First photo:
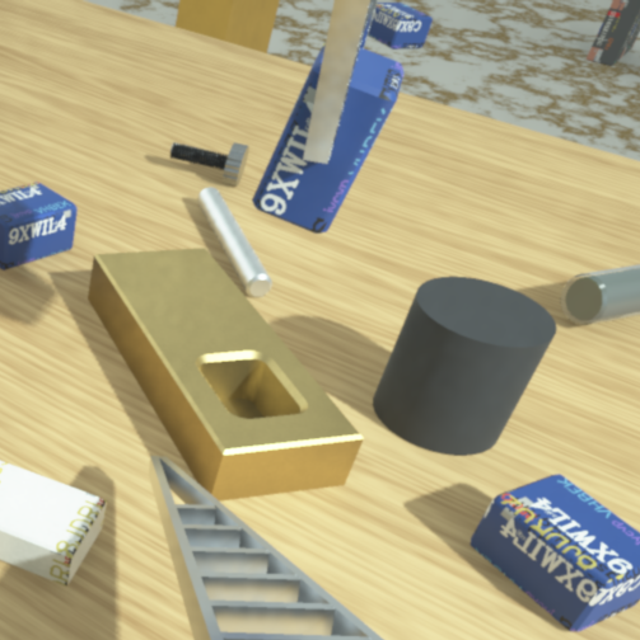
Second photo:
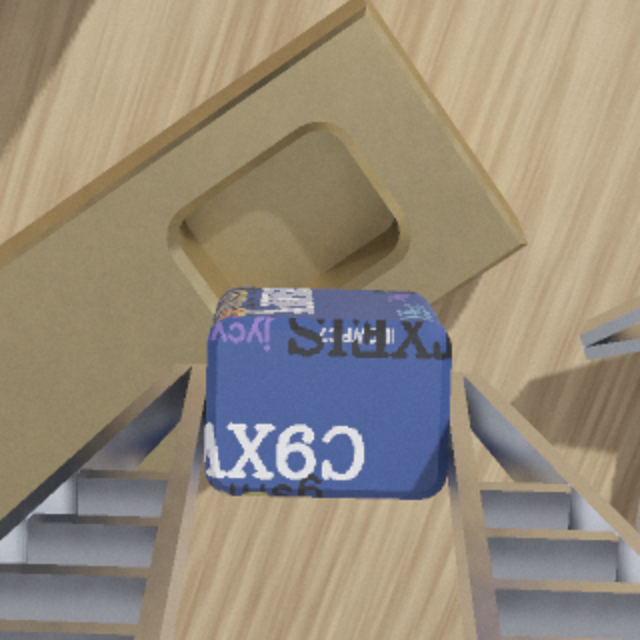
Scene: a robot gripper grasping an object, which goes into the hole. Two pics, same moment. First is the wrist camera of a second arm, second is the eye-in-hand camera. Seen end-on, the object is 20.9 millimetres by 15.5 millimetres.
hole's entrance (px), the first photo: (250, 383)
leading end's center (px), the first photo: (294, 202)
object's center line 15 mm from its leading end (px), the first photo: (329, 130)
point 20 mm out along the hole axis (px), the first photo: (272, 308)
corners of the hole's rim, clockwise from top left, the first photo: (196, 358), (262, 352), (307, 409), (236, 416)
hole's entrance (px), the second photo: (288, 237)
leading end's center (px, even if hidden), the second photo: (322, 367)
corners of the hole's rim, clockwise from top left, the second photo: (166, 231), (326, 121), (411, 242), (252, 349)
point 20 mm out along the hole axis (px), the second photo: (286, 281)
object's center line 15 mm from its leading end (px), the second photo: (325, 389)
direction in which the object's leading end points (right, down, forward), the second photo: [0.00, -0.17, 0.99]
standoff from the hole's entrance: 45.7 mm
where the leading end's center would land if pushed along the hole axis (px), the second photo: (320, 252)
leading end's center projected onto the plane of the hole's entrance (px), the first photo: (239, 389)
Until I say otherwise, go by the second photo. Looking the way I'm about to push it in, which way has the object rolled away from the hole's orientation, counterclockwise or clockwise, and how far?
Clockwise, 36°.
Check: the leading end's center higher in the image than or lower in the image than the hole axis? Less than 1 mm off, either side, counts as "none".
lower
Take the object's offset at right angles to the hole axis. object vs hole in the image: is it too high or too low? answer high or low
low
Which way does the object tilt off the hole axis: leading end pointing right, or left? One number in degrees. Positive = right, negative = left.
-1
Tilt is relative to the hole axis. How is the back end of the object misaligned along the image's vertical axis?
Tilted up
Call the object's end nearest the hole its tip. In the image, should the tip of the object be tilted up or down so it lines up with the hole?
up
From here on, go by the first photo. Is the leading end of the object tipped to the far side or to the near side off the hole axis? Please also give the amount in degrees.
1 degree to the far side
